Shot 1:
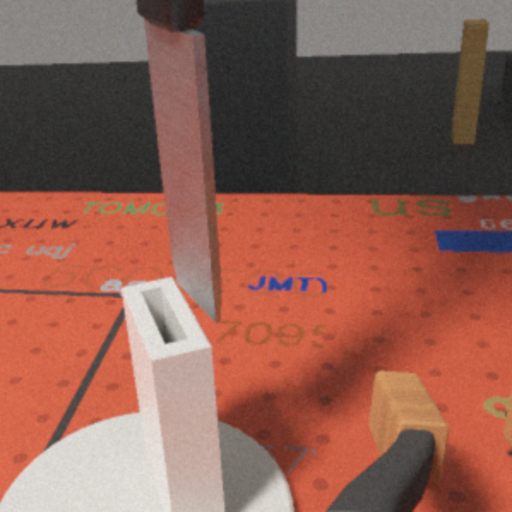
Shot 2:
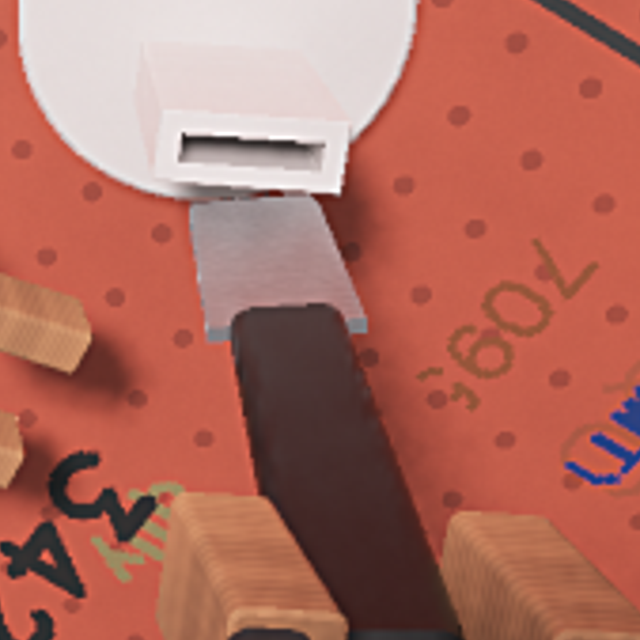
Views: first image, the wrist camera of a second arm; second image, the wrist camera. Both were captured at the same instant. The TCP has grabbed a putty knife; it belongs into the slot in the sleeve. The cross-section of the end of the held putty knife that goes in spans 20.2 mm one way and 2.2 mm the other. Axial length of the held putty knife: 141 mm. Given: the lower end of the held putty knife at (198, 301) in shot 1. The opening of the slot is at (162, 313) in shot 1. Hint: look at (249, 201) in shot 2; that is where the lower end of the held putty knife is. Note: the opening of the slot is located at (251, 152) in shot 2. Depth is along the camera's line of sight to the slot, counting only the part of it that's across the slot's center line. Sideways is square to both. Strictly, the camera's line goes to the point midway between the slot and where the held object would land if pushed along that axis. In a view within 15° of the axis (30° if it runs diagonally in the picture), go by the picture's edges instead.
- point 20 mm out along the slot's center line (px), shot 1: (152, 230)
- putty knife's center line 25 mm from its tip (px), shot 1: (188, 199)
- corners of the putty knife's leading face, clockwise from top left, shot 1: (177, 283), (181, 281), (220, 321), (216, 323)
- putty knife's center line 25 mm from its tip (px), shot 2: (263, 249)
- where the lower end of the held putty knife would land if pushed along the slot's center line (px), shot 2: (249, 200)
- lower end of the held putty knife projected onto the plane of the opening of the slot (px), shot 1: (198, 303)

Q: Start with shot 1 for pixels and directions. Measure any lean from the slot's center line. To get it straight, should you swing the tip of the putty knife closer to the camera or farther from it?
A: closer

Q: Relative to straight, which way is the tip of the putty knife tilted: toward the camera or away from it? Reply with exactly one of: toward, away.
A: away

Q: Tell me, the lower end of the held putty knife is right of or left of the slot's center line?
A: right

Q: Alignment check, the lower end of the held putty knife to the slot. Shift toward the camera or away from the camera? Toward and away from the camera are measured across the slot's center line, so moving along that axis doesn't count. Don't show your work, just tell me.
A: toward

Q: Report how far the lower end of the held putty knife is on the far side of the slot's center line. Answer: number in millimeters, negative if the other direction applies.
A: +2.5

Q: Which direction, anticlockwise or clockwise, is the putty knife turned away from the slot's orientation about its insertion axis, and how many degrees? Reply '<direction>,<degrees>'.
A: anticlockwise,10.2

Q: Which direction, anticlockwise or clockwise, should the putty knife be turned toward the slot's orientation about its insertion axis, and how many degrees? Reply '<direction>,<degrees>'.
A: clockwise,10.2

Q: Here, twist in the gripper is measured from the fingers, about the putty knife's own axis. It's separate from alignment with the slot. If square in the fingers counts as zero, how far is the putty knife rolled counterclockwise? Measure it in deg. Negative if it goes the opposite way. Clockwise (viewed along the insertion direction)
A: +11.7
